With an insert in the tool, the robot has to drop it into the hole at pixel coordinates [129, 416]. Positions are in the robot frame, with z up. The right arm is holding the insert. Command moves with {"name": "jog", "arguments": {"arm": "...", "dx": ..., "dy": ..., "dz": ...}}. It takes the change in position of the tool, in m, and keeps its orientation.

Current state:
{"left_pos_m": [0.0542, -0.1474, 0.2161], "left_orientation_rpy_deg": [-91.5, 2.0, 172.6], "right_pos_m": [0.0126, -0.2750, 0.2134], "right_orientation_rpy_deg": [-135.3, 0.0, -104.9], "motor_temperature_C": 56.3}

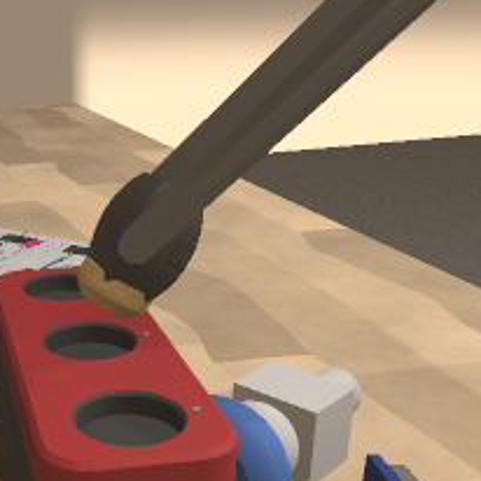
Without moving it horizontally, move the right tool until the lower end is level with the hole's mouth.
{"name": "jog", "arguments": {"arm": "right", "dx": 0.0000, "dy": 0.0000, "dz": -0.0058}}
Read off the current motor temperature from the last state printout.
56.3 C
